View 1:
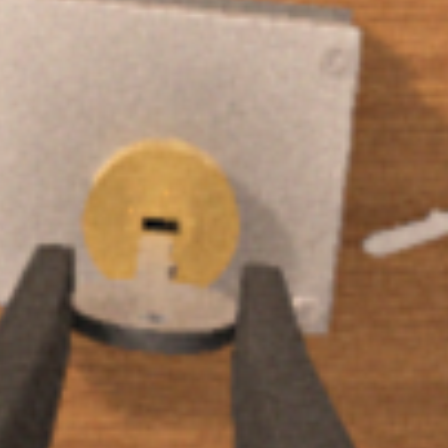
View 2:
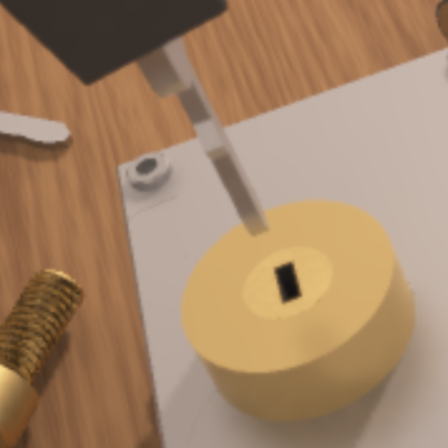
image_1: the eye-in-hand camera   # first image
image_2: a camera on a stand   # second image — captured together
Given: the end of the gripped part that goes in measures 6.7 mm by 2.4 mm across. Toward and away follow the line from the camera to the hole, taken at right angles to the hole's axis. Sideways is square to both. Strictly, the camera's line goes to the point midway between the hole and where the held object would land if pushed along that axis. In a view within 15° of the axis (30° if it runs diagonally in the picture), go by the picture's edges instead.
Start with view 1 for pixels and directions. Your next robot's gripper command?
It's lined up and straight, so guide it straight in.
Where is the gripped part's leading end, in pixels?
[159, 240]
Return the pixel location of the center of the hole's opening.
[160, 225]
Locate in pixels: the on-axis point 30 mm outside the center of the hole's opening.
[157, 265]
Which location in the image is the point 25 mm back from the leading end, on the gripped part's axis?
[156, 277]
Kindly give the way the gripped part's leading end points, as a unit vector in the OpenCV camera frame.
[-0.09, -0.01, 1.00]
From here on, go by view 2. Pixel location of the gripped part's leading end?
[259, 228]
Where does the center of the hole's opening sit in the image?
[287, 282]
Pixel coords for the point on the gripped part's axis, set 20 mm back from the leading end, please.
[208, 130]
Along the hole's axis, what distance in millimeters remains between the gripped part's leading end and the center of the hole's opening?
12.0 mm
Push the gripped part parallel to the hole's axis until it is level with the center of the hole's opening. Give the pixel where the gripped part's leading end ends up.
[287, 282]
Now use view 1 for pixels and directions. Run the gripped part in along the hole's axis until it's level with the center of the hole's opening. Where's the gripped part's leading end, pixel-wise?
[160, 225]
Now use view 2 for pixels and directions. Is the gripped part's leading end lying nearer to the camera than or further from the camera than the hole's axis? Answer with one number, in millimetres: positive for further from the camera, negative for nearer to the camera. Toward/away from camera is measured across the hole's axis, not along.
0.1
